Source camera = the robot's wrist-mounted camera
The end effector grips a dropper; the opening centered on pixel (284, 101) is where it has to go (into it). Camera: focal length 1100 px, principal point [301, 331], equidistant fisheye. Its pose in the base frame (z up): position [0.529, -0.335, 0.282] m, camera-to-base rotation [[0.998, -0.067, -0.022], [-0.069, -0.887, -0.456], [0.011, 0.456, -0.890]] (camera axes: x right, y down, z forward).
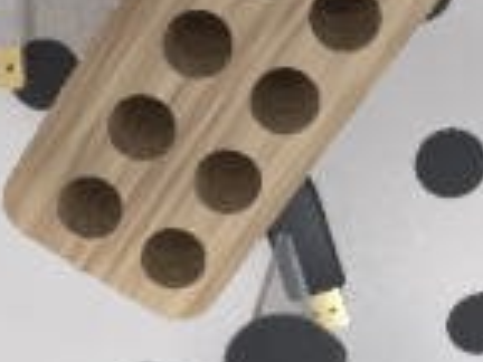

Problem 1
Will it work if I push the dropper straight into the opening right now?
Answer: No. Move the dropper 11.8 mm toward the camera. Then guide it straight in.
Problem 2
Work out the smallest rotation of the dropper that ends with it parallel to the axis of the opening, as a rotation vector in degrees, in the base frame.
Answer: [0, 0, 0]
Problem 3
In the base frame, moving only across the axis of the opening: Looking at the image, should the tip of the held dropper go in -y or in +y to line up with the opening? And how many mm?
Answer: 11.8 mm +y
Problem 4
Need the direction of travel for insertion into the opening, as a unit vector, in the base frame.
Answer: [0.00, 0.00, -1.00]
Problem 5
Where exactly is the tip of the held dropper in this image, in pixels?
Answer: [284, 239]
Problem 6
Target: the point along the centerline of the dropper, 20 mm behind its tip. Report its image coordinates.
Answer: [283, 290]
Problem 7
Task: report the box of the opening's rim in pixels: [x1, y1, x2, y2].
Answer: [249, 67, 320, 135]
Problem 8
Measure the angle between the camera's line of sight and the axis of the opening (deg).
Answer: 15
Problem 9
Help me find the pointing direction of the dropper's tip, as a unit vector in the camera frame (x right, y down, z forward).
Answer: [-0.01, -0.46, 0.89]
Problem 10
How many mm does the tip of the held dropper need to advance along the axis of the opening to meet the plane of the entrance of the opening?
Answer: Can't tell exactly from this far: about 36 to 59 mm. A closer look would help.
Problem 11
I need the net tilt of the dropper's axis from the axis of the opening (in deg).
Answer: 0
